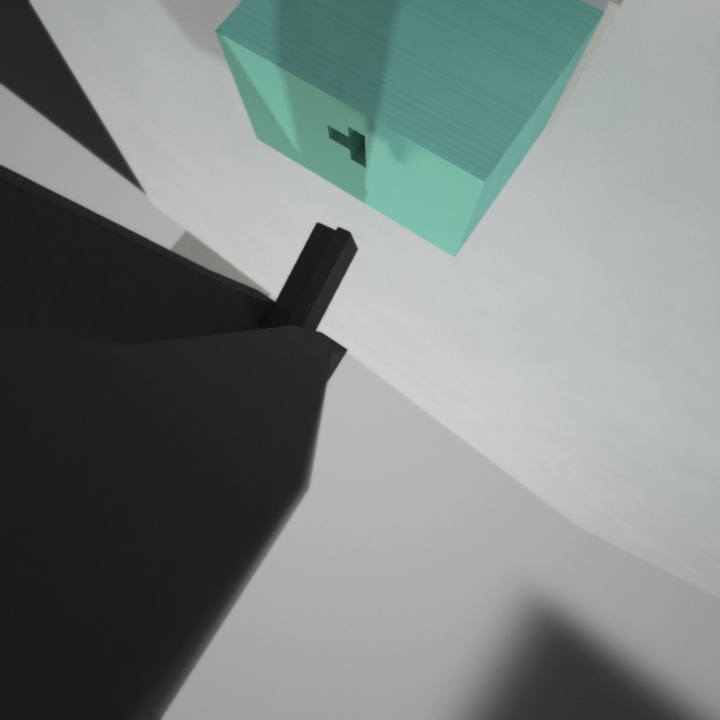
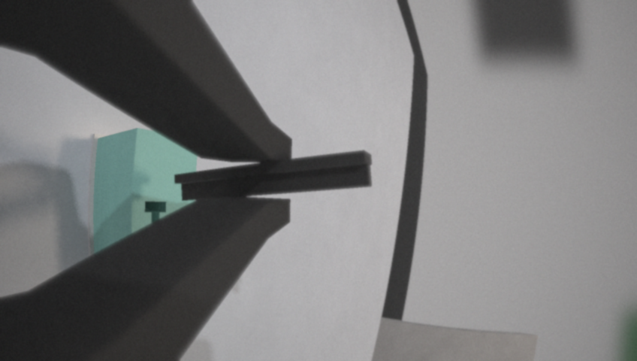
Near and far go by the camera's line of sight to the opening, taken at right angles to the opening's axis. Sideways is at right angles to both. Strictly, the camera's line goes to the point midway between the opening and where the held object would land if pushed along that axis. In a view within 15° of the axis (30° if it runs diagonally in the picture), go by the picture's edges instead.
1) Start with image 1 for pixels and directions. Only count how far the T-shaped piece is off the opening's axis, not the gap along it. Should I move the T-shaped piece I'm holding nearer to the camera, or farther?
I should move it farther.
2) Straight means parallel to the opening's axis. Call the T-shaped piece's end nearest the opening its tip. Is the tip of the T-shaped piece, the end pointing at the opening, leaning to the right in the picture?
No
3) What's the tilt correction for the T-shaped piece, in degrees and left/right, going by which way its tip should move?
9.7° right
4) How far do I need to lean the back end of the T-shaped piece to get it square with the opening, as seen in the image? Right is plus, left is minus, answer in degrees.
-9.7°
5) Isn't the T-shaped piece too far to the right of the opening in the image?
Yes
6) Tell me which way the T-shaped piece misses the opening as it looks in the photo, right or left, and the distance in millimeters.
Right, 10.0 millimeters
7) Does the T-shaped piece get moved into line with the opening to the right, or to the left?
left
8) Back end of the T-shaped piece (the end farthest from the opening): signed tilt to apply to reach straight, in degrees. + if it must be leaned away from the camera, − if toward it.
-5.2°
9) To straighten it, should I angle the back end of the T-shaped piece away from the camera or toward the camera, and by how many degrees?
Toward the camera, 5.2 degrees
